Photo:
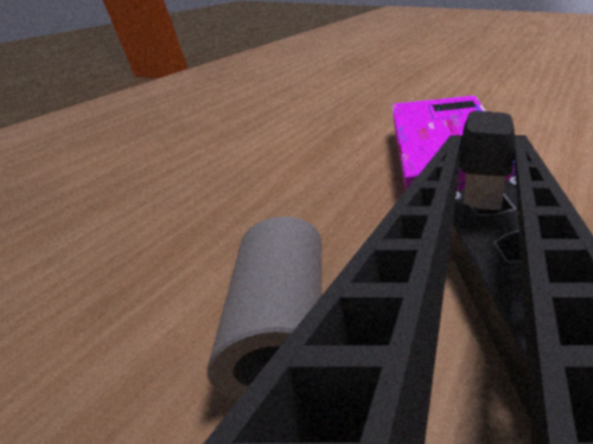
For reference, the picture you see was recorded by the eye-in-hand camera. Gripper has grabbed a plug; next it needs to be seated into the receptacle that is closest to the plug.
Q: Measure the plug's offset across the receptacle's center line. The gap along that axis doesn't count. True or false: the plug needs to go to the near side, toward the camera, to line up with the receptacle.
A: False

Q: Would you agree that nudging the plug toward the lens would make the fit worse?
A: Yes

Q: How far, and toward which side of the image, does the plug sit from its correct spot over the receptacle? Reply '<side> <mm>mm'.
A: left 2.8mm

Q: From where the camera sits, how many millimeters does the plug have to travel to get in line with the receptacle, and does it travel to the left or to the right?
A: 2.8 mm, to the right

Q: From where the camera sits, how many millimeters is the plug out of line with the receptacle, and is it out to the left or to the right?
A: 2.8 mm, to the left

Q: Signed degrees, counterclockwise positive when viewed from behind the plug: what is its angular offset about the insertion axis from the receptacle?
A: -23

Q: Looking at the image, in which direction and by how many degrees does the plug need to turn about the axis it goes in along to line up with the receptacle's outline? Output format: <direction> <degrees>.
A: counterclockwise 23

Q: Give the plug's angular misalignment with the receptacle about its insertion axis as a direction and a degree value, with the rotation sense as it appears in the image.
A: clockwise 23 deg

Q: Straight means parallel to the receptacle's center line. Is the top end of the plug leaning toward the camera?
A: Yes

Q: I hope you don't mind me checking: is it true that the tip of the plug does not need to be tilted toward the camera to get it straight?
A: No

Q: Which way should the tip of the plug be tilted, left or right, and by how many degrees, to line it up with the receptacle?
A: Right, 5 degrees

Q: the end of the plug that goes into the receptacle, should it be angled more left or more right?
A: right

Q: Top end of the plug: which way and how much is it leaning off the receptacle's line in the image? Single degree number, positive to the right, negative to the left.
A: 5°
